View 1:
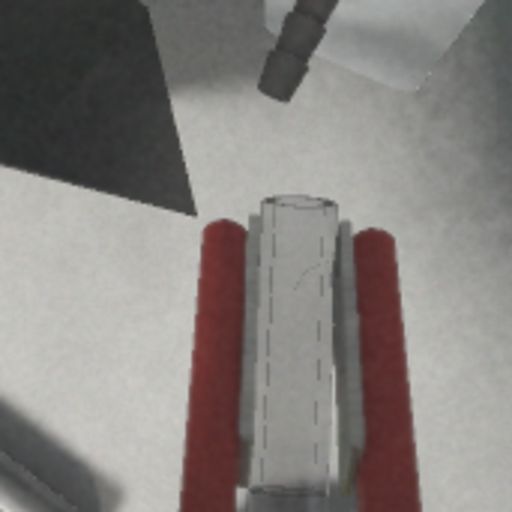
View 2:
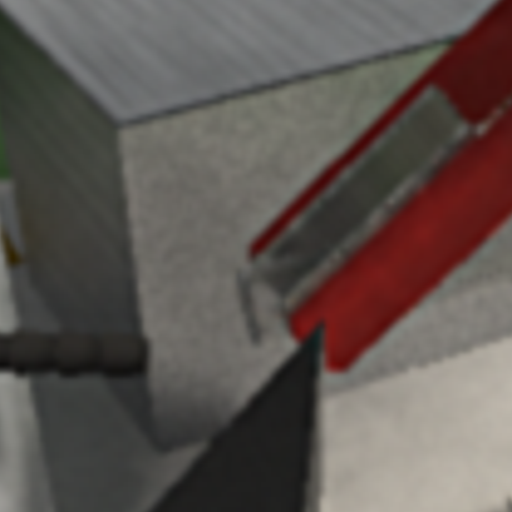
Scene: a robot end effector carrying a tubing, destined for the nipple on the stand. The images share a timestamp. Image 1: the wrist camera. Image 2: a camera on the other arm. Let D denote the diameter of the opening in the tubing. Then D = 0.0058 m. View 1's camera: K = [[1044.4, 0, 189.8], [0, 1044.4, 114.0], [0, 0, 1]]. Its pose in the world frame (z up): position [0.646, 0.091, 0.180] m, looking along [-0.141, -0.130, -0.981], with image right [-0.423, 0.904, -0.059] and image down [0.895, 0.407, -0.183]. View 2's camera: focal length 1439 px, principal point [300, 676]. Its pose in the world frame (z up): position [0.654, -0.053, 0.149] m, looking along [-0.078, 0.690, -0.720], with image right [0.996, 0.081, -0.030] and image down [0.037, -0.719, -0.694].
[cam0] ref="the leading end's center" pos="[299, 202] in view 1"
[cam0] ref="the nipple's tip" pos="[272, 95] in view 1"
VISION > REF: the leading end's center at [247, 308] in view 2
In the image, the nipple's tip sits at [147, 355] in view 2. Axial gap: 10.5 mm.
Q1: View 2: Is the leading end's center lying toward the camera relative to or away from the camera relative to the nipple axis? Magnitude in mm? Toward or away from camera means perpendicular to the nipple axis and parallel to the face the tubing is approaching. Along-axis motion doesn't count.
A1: 6 mm away
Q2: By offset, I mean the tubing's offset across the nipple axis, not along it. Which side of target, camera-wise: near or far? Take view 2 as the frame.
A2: Far.
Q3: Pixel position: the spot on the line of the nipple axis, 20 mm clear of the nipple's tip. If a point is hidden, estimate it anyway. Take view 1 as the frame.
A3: [202, 247]
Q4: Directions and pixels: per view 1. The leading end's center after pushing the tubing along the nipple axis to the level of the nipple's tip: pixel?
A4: [336, 121]
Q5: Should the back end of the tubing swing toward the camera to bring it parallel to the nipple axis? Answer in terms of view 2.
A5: yes
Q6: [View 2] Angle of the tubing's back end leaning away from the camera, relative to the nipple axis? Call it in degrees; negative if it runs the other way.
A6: 16
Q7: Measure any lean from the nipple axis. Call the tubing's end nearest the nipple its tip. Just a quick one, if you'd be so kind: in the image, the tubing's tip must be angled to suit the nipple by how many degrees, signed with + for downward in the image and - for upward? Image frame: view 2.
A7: -14°
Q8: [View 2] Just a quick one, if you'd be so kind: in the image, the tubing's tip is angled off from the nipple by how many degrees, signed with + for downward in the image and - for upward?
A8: +14°
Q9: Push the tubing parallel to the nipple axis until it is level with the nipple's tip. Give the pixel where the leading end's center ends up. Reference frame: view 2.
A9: [157, 307]
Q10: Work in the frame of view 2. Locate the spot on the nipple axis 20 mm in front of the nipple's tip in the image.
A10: [325, 359]
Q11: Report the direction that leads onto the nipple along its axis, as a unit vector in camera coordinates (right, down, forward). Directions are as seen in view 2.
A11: [-1.00, -0.04, 0.08]
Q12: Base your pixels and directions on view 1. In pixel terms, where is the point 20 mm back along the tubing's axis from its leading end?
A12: [292, 378]
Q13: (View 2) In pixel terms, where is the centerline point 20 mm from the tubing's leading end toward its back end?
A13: [411, 268]
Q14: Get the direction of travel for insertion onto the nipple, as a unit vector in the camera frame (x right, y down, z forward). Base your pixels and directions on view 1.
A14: [0.42, -0.90, 0.14]
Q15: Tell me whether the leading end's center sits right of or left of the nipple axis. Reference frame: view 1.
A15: right
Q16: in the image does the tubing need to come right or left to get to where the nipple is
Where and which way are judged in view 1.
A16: left
